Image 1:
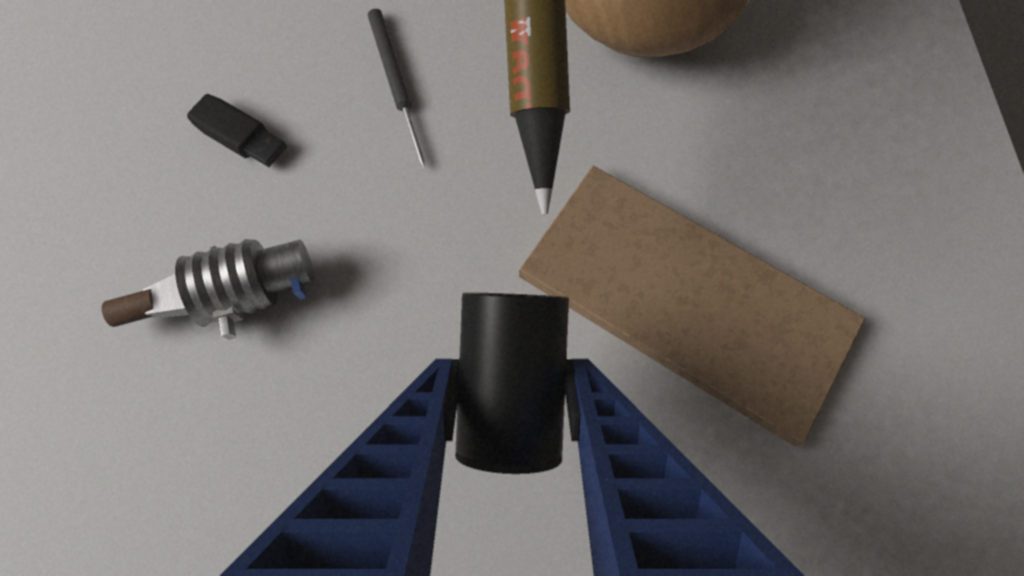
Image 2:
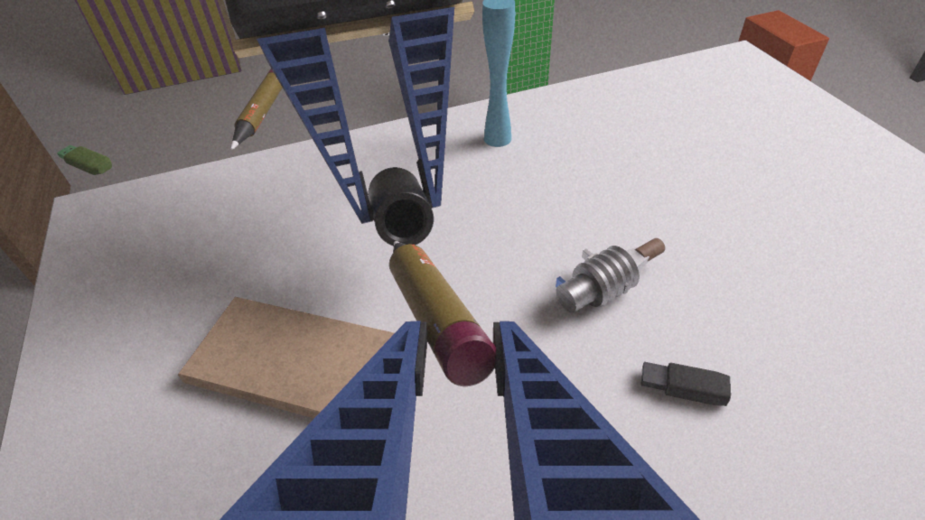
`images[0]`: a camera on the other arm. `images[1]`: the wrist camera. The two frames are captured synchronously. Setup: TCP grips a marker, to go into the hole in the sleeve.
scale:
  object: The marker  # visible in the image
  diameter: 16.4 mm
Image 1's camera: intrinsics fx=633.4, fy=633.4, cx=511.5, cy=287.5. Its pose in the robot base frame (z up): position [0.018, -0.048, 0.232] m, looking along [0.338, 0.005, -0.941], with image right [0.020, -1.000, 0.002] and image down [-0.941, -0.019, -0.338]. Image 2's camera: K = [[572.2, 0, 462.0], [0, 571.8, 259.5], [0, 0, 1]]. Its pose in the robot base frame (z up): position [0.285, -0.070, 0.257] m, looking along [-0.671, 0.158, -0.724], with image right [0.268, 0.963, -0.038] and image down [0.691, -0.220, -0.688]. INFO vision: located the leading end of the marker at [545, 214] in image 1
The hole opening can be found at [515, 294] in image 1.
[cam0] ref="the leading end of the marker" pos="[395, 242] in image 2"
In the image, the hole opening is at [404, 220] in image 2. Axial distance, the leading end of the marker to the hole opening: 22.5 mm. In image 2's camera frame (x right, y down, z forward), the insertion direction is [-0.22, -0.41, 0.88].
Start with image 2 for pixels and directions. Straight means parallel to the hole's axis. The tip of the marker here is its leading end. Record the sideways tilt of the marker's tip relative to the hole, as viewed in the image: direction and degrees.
Left, 5.8°
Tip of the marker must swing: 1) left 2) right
2
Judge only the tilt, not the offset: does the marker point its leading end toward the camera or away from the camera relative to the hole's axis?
away
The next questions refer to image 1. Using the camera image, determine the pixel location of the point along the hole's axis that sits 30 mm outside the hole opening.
[520, 185]
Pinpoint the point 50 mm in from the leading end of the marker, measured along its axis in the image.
[535, 27]
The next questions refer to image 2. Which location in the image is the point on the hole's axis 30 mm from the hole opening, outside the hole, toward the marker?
[413, 244]
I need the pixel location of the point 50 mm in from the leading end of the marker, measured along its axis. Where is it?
[421, 283]
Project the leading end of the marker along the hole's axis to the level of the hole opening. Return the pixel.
[390, 225]
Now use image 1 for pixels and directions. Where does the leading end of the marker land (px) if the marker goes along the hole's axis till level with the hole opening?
[541, 295]
